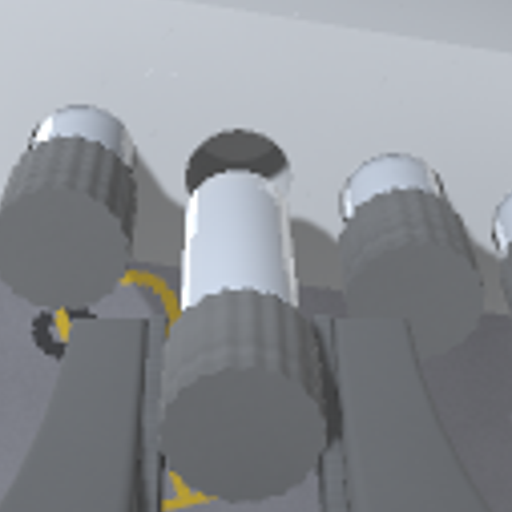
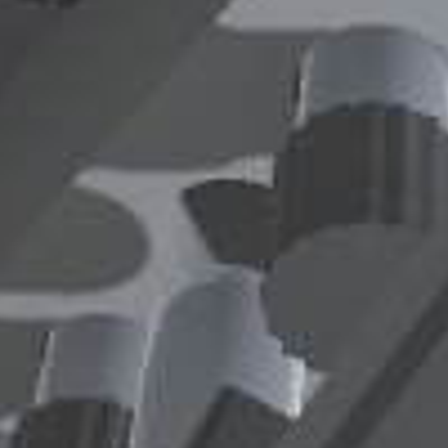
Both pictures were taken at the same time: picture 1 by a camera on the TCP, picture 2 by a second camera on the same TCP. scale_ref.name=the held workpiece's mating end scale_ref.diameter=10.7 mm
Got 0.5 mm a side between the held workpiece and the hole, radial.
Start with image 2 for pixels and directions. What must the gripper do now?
It's lined up and straight, so guide it straight in.
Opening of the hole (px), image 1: [238, 178]
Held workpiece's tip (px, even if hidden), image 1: [237, 212]
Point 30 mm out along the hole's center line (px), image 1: [239, 323]
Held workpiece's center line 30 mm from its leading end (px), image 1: [241, 376]
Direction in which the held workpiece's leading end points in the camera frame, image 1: [0.00, -0.47, 0.89]
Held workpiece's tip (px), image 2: [228, 316]
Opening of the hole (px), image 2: [236, 240]
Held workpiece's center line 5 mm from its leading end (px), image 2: [222, 366]
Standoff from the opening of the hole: 8 mm
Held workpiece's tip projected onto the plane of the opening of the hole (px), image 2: [237, 239]
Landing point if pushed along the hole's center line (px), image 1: [237, 178]
